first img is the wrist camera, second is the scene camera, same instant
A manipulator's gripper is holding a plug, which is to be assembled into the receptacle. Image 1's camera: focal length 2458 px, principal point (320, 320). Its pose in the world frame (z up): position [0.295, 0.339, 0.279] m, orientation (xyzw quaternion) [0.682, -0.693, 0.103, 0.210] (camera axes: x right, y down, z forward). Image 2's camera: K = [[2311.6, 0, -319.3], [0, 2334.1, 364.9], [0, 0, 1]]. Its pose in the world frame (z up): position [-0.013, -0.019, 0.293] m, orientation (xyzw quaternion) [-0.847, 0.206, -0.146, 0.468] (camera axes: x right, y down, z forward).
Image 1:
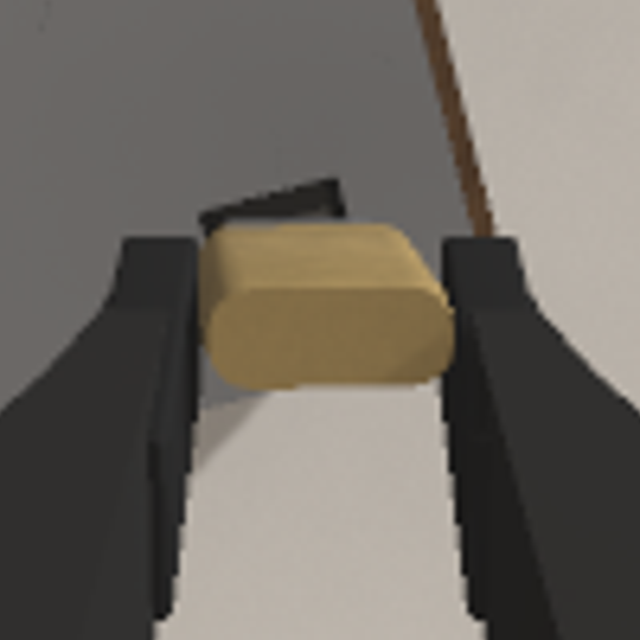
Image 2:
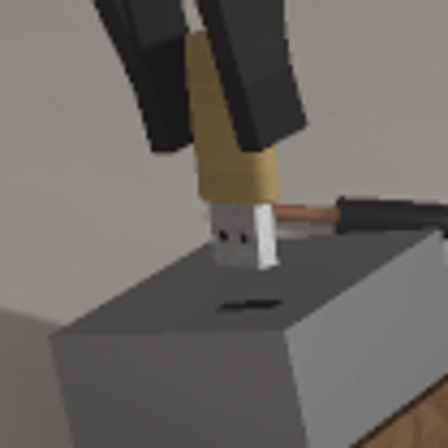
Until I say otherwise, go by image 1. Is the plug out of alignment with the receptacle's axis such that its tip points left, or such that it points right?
left

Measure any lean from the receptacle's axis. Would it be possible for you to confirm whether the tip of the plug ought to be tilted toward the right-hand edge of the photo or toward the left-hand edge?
It ought to be tilted toward the right-hand edge.
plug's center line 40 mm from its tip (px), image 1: (328, 331)
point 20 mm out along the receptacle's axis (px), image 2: (227, 201)
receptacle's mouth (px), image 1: (274, 221)
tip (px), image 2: (246, 265)
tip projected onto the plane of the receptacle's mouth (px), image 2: (254, 306)

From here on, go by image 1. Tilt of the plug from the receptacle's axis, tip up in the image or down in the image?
down

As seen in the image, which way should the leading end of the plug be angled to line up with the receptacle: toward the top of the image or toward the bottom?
top
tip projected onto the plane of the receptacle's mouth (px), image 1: (295, 224)
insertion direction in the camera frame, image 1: [-0.02, -0.28, 0.96]
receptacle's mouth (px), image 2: (249, 305)
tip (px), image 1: (297, 247)

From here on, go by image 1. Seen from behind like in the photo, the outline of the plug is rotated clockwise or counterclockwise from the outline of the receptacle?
clockwise

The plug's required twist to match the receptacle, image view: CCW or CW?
CCW
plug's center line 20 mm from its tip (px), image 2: (235, 157)
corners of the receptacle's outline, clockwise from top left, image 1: (197, 212), (336, 175), (351, 230), (212, 267)

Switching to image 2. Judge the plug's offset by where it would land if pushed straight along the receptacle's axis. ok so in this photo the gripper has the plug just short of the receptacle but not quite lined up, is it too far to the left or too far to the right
too far to the right

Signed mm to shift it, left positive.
1.0 mm
